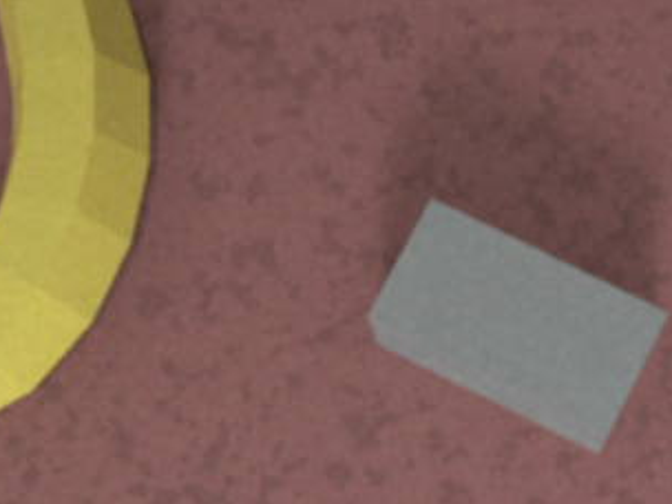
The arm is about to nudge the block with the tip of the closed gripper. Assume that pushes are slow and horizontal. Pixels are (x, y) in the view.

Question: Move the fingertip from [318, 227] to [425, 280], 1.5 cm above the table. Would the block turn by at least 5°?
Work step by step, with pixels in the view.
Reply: In the view, it goes mostly right.
The center of mass is at [517, 329].
The push's line passes through the center of mass.
Pushing right, through the center of mass, slides it with almost no turn.
Answer: No.
